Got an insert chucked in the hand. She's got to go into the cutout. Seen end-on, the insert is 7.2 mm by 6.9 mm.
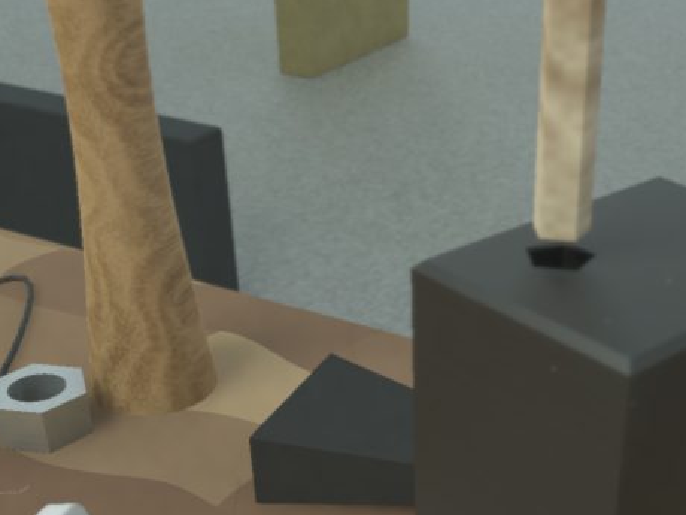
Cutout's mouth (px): [559, 256]
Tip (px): [560, 234]
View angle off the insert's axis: 67°
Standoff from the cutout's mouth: 3.0 mm
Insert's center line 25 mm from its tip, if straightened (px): [572, 28]
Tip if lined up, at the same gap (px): [560, 234]
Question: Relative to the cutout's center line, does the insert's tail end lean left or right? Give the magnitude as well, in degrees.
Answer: 0°
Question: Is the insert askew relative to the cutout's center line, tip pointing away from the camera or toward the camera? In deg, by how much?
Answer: 0°
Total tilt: 0°
